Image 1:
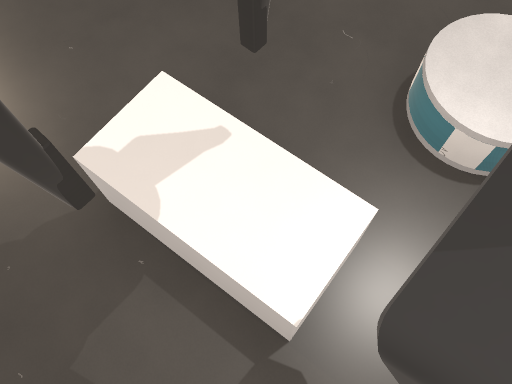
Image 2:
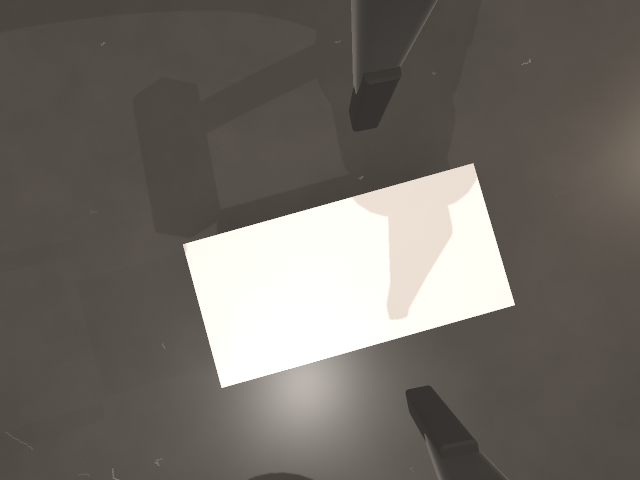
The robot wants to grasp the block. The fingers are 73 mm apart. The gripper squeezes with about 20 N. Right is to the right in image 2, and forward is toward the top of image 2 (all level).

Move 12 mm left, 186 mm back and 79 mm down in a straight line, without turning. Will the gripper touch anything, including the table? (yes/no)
yes
